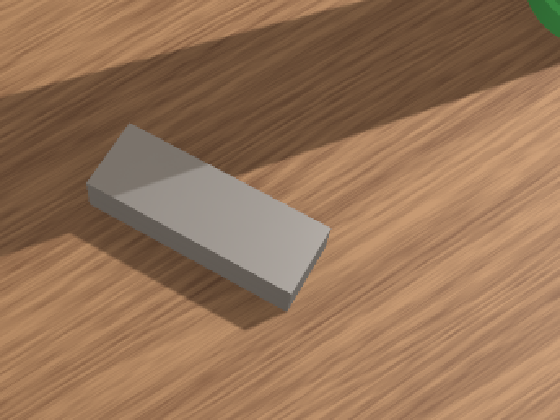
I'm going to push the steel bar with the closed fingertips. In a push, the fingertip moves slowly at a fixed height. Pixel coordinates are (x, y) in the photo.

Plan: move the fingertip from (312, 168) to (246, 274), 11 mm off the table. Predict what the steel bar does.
It slides, and turns clockwise by about 35° (seen from above).
